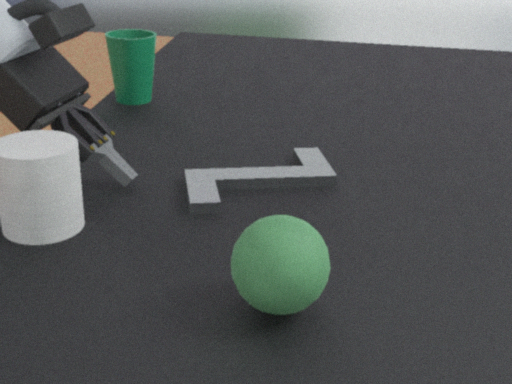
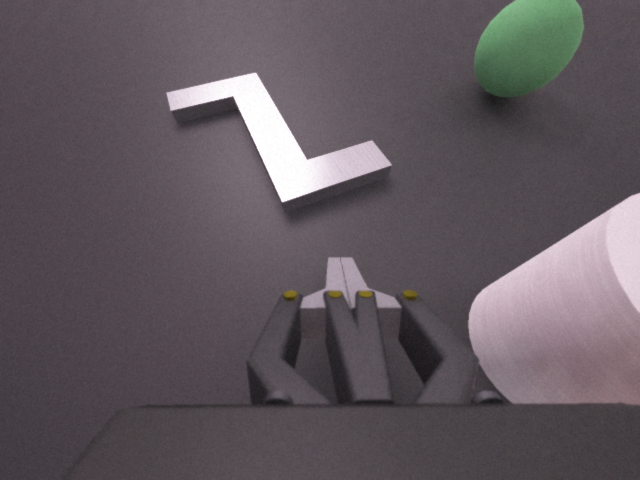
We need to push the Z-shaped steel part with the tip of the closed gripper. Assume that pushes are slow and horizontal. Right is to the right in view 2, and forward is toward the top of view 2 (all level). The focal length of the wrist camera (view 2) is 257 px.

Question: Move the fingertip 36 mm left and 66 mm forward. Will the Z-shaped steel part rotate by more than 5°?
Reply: No.

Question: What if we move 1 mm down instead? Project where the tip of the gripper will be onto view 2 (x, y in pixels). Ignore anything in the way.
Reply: (339, 269)

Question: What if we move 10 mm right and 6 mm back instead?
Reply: (360, 280)

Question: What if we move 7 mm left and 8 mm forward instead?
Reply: (325, 254)

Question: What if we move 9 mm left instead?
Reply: (323, 268)

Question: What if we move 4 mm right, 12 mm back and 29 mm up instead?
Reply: (357, 266)
